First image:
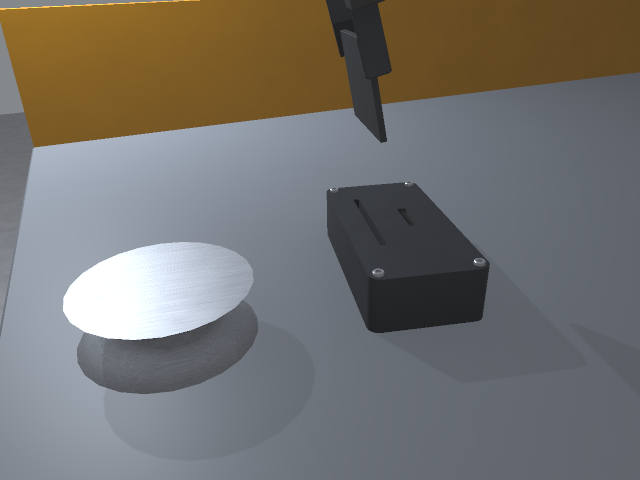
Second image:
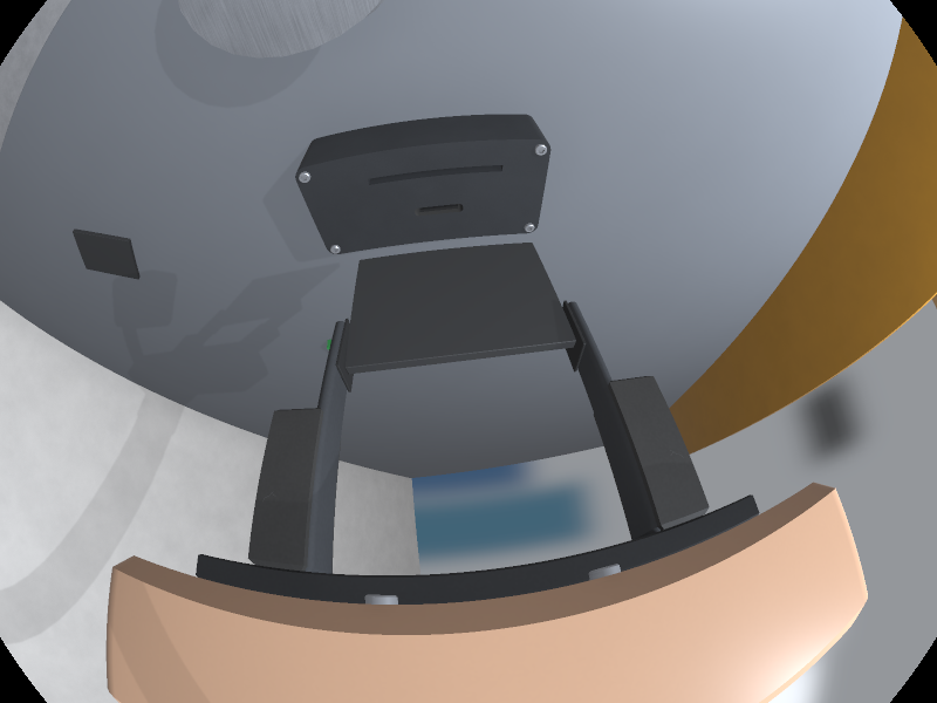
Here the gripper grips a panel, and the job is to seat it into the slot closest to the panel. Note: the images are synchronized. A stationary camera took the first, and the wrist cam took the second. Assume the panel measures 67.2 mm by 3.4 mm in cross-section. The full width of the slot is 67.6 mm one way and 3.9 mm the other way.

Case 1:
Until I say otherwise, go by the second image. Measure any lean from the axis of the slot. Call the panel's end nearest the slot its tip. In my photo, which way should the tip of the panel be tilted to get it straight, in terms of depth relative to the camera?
Toward the camera
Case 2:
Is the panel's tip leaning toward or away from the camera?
It's leaning away from the camera.
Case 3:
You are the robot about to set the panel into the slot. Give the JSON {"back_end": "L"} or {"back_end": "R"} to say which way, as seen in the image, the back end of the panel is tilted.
{"back_end": "R"}
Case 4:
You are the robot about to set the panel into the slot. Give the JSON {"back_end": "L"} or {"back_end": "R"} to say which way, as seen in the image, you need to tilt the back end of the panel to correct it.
{"back_end": "L"}
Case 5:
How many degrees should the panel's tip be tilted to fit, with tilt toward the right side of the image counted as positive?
2°
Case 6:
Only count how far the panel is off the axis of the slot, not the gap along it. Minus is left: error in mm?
1.9 mm
